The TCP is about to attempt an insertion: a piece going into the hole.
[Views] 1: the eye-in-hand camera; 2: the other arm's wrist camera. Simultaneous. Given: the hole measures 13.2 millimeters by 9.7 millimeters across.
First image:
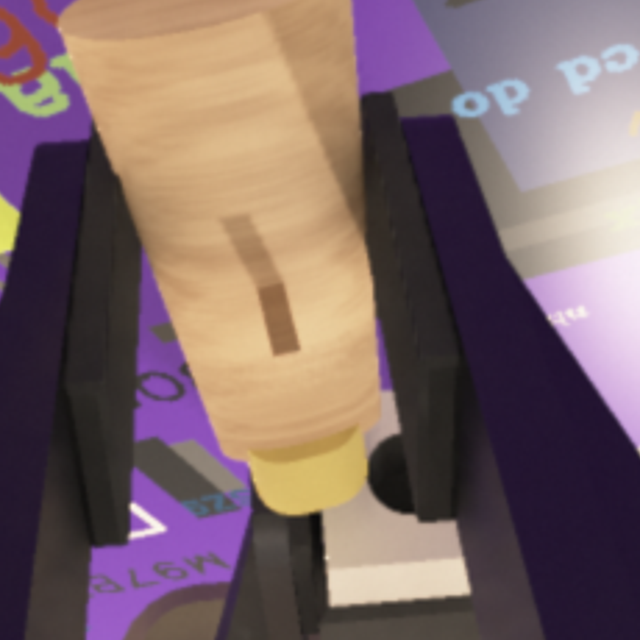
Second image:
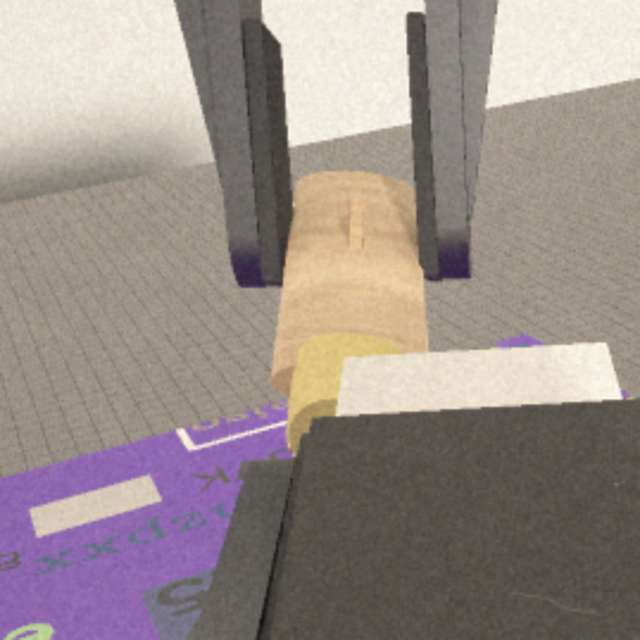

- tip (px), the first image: (311, 474)
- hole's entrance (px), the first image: (427, 471)
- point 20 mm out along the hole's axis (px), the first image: (434, 390)
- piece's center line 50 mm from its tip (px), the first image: (255, 224)
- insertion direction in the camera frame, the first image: [0.06, 0.52, 0.85]
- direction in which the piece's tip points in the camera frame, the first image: [0.11, 0.52, 0.85]
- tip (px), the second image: (350, 438)
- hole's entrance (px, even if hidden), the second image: (482, 446)
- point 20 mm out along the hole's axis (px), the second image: (476, 355)
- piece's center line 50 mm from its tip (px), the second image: (355, 253)
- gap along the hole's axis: 2.7 mm
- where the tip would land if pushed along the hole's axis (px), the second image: (348, 452)
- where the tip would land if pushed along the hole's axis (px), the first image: (312, 483)
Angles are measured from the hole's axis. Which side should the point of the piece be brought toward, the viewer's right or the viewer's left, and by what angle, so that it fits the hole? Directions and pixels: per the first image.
The viewer's left, 3°
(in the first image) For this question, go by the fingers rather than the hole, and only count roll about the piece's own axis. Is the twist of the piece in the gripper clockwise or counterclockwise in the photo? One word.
counterclockwise
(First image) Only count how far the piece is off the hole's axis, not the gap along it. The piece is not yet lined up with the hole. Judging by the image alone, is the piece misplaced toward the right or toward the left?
Toward the left
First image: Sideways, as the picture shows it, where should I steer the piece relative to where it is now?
Further right
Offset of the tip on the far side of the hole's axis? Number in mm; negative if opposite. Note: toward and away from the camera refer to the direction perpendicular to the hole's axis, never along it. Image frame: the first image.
-1.5
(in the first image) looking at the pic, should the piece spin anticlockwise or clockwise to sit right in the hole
clockwise
